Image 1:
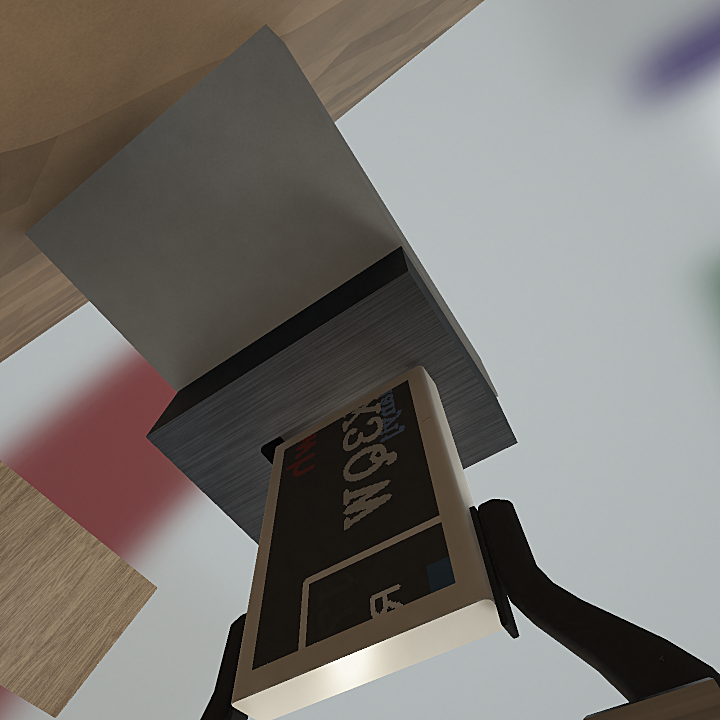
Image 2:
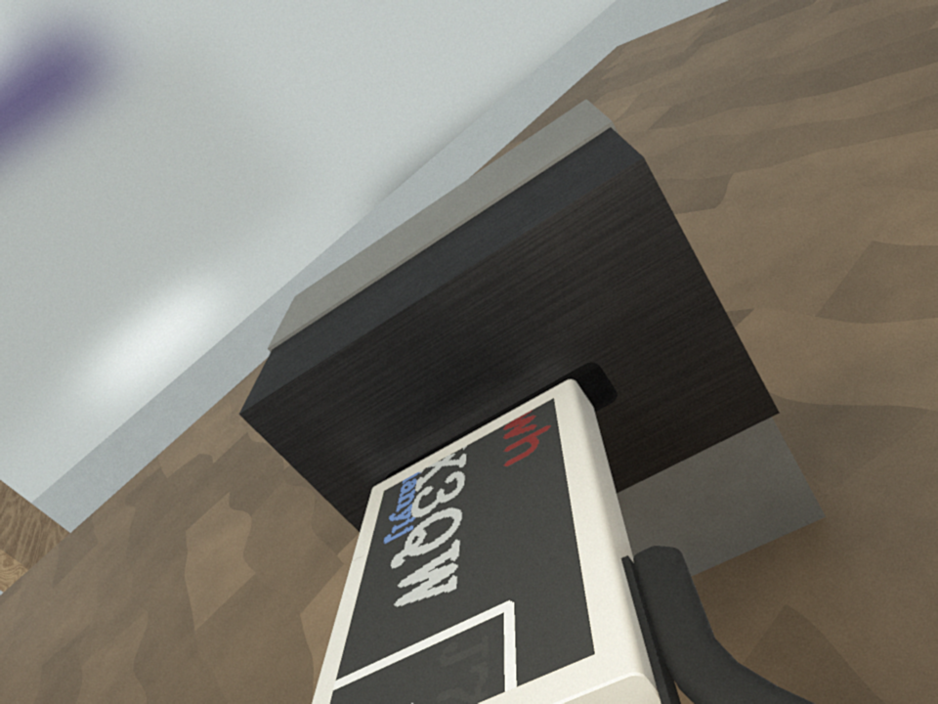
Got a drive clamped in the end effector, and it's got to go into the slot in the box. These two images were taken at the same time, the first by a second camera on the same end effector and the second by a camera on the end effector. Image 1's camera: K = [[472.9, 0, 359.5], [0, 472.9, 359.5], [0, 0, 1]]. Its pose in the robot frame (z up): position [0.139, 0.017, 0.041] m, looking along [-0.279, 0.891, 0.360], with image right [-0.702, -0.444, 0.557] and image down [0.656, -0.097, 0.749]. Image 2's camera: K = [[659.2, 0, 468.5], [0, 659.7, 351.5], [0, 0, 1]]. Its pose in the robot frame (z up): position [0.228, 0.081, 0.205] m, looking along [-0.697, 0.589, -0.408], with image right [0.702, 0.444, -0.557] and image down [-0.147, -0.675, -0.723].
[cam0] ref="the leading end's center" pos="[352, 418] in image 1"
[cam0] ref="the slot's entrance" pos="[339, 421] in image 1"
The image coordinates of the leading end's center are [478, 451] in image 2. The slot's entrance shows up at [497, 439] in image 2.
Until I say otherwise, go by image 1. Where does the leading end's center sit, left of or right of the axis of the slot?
right
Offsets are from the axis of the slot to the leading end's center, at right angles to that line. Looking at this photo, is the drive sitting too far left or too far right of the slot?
It's sitting too far right.
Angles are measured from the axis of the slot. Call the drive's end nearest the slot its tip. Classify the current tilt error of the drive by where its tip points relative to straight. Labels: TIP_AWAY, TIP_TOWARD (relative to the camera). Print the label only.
TIP_TOWARD
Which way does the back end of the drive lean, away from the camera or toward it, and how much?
Away from the camera, 4 degrees.
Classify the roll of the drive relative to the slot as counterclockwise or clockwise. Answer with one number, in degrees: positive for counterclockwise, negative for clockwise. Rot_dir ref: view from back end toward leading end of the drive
0
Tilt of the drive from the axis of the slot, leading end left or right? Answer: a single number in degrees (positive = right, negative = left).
-3
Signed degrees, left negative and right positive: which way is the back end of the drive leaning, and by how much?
+3°
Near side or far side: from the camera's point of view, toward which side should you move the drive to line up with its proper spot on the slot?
Far side
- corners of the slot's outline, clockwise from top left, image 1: [257, 448], [406, 363], [427, 393], [280, 473]
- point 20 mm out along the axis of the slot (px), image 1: [336, 456]
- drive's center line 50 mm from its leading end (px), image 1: [357, 534]
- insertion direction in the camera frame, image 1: [0.02, -0.44, 0.90]
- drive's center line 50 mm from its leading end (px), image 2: [471, 599]
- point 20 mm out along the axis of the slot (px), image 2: [502, 490]
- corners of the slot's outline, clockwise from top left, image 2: [381, 477], [595, 358], [621, 398], [412, 510]
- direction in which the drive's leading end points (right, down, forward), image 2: [0.04, -0.42, 0.91]
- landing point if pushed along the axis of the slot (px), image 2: [478, 447]
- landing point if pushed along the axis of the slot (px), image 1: [353, 415]
